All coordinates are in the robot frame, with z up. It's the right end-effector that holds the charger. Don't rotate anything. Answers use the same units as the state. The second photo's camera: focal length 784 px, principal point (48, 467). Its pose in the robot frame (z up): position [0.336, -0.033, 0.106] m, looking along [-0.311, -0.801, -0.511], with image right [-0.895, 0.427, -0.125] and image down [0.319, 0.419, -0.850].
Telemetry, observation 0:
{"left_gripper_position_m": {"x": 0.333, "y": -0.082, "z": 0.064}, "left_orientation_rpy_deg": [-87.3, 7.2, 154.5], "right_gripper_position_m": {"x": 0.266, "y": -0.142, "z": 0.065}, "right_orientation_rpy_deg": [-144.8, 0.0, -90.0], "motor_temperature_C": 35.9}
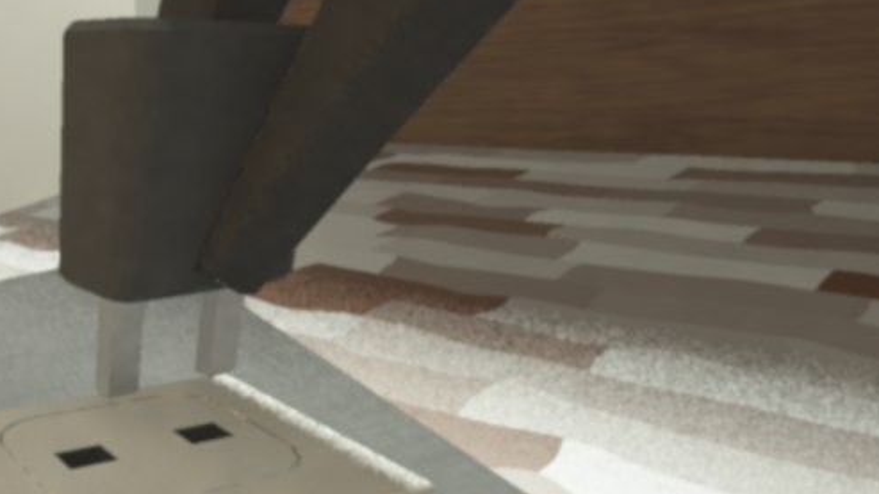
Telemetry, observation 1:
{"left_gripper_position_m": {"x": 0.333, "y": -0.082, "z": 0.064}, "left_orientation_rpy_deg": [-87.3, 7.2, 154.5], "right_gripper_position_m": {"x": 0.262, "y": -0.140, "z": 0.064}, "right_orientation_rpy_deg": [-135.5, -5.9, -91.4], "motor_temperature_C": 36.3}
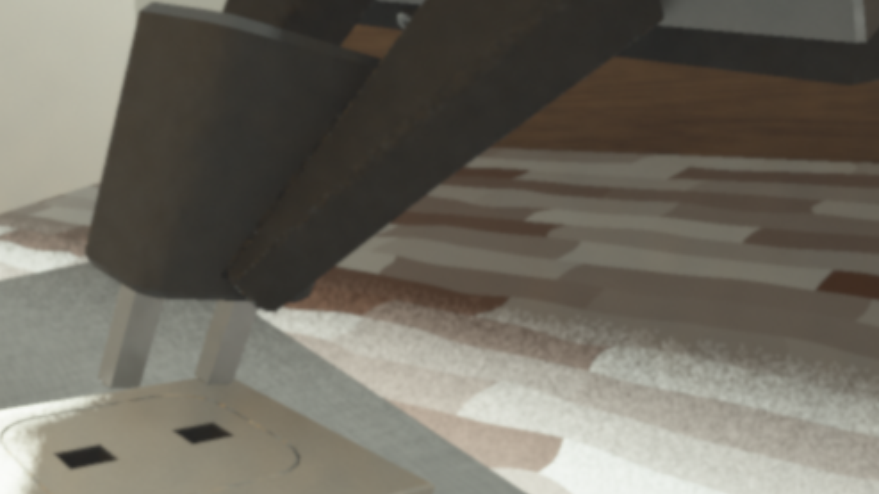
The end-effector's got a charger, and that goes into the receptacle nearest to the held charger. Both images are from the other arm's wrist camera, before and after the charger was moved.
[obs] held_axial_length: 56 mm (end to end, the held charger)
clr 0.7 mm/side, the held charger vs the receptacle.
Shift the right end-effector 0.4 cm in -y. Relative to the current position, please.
{"x": 0.000, "y": -0.004, "z": 0.000}
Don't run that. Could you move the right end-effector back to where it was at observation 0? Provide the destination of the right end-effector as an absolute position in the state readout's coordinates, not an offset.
{"x": 0.266, "y": -0.142, "z": 0.065}
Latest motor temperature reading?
36.3 C
